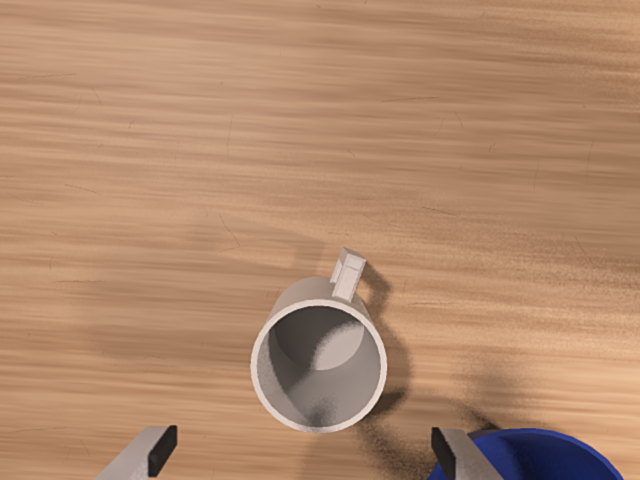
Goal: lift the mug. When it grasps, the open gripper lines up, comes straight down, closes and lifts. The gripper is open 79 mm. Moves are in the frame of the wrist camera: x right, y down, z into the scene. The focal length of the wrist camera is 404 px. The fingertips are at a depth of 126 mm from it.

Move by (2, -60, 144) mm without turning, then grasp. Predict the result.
The fingers miss it, and close on air.

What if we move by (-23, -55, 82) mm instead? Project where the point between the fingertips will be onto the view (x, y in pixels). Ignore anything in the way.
(266, 252)

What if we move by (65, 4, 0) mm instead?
(511, 448)

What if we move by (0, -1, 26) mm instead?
(306, 399)

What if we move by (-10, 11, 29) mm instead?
(281, 426)

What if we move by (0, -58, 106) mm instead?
(311, 244)

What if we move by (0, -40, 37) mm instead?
(307, 293)

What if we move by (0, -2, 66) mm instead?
(309, 363)
